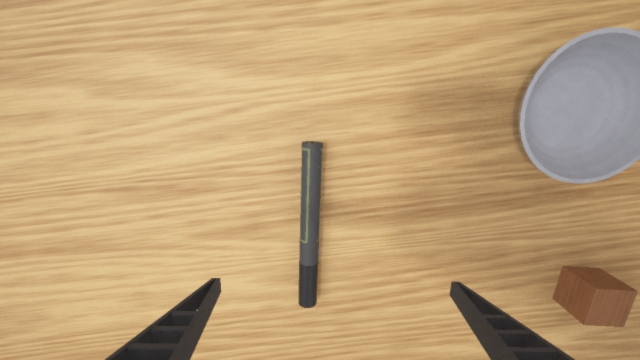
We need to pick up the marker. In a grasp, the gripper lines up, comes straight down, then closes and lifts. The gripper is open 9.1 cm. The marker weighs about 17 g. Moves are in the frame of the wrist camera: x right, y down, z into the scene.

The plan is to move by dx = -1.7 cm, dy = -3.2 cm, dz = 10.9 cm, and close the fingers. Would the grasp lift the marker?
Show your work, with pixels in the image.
Open fingertips: [245, 192] and [366, 195]
Their height above the table: 1.8 cm
Way in: clear.
Between the pads: nothing. They close 0.2 cm short of it.
Answer: No
